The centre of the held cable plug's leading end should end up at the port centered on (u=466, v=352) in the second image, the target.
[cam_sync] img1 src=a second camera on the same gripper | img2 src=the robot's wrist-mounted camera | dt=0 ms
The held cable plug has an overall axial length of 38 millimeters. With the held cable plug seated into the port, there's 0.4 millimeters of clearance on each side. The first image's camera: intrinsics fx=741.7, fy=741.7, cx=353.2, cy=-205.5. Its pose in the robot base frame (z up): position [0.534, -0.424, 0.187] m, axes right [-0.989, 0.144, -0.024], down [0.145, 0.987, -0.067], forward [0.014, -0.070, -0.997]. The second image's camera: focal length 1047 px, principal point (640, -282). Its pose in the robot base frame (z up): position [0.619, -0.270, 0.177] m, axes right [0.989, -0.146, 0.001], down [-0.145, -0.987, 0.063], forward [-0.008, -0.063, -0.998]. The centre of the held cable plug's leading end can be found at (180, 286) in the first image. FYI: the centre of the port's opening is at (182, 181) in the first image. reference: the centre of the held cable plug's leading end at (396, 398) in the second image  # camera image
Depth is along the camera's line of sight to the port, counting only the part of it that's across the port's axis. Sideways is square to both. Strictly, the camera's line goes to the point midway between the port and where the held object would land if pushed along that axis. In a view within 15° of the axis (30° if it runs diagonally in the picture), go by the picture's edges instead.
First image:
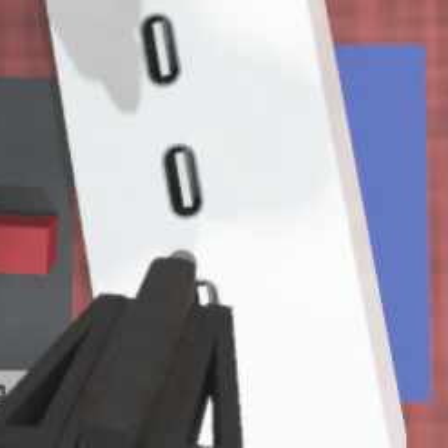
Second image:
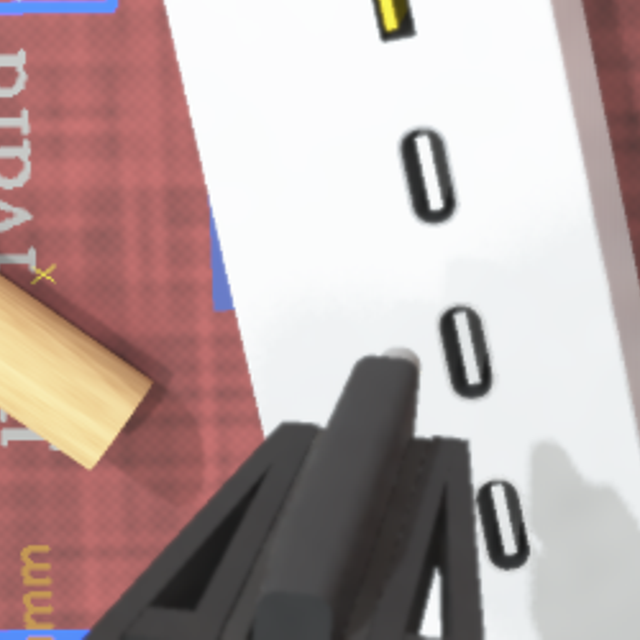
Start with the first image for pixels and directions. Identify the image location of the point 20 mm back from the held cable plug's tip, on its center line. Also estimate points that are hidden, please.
(145, 379)

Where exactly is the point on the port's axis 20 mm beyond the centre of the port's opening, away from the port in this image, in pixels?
(152, 234)

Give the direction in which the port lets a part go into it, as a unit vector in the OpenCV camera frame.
[0.02, 0.07, 1.00]

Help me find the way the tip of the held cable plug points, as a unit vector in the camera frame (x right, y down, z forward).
[0.01, 0.00, 1.00]

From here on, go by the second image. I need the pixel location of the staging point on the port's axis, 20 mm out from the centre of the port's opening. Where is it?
(439, 462)

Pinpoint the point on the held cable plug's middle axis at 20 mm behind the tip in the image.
(348, 526)

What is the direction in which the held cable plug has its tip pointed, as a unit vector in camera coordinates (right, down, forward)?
[0.01, 0.00, 1.00]

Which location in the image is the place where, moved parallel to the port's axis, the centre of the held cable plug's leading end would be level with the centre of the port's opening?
(430, 295)

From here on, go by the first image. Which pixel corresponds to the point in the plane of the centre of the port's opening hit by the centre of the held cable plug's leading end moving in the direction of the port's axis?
(206, 225)

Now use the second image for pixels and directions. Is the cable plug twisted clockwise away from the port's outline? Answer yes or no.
Yes

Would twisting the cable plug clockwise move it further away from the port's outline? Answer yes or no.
Yes

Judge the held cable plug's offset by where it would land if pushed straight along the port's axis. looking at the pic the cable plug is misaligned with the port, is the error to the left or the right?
to the left

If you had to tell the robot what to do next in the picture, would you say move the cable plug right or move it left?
I'd say move it right.

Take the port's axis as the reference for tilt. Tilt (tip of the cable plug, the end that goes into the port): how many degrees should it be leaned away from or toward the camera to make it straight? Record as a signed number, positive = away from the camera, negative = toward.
-3.4°

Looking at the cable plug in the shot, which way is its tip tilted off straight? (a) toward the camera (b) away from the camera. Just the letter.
b

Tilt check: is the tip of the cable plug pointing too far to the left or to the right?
right

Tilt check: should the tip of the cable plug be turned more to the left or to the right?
left

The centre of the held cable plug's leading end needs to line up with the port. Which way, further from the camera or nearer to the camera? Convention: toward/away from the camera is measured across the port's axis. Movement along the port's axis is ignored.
Further

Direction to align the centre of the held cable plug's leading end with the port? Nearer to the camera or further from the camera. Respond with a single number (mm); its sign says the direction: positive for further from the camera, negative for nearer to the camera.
6.7
